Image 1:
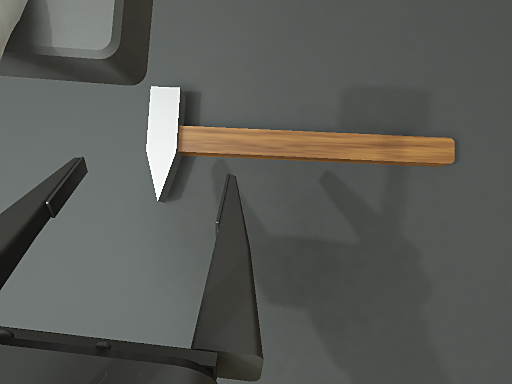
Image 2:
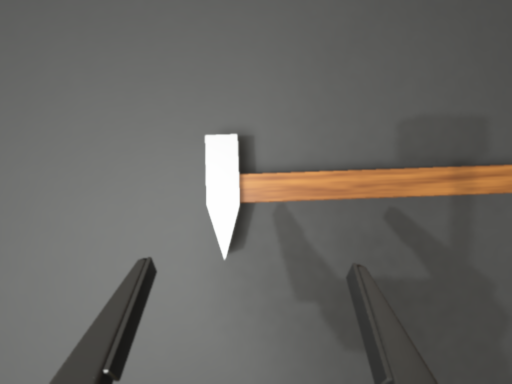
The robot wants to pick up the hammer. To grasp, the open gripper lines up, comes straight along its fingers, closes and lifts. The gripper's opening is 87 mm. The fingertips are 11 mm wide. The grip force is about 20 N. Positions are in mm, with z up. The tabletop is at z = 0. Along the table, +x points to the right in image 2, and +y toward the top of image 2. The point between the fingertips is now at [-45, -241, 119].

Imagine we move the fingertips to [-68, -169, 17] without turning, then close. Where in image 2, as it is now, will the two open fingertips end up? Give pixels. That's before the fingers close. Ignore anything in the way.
[174, 153] and [276, 156]

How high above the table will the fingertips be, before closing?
17 mm

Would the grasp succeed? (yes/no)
yes

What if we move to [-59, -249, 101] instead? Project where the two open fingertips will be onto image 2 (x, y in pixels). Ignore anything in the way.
[139, 273] and [309, 278]

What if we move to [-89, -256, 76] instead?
[108, 274] and [252, 278]

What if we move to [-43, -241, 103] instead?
[170, 257] and [342, 263]

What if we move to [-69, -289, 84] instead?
[134, 336] and [287, 340]

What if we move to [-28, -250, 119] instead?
[192, 283] and [387, 289]

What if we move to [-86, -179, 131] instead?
[48, 117] and [257, 124]

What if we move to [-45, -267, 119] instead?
[153, 322] and [350, 328]

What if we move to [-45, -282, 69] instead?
[183, 313] and [321, 317]
